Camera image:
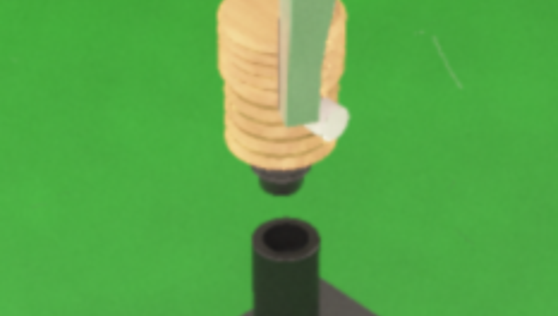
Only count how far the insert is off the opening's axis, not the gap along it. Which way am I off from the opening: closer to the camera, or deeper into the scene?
Deeper into the scene.
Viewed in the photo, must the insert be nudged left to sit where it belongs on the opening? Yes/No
No
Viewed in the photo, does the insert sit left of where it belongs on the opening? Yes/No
Yes
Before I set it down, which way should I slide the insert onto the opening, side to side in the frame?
Right
